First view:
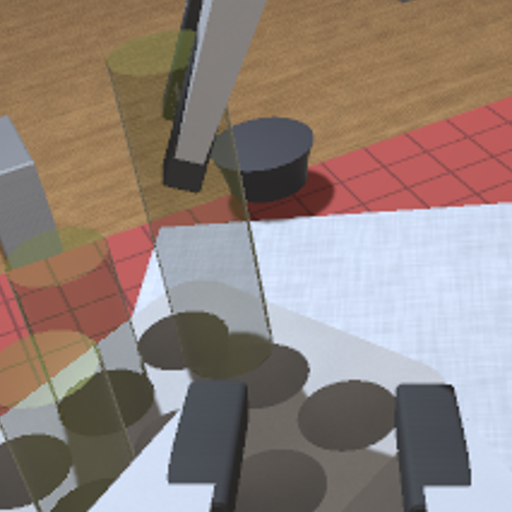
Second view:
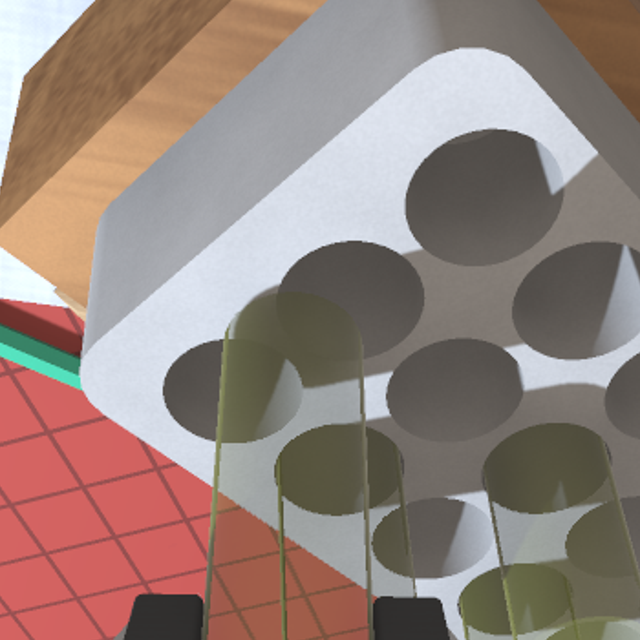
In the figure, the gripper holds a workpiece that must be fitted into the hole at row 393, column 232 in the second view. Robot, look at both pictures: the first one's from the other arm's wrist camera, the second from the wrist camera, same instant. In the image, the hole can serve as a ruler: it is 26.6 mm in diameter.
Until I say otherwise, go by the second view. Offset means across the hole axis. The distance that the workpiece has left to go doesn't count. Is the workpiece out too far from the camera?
No
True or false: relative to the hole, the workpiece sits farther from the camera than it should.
False
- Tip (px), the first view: [229, 352]
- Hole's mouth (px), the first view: [183, 339]
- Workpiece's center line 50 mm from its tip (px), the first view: [193, 195]
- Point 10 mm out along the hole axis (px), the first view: [175, 312]
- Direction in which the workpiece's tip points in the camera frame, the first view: [0.12, 0.79, 0.61]
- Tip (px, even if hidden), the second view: [293, 344]
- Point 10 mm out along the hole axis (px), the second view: [232, 429]
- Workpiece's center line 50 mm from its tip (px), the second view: [289, 548]
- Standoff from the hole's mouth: 0.0017 m
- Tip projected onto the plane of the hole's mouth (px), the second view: [292, 339]
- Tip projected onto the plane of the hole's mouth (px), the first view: [230, 356]
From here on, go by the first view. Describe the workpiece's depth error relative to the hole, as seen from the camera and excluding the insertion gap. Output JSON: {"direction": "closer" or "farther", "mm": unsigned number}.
{"direction": "closer", "mm": 12.7}
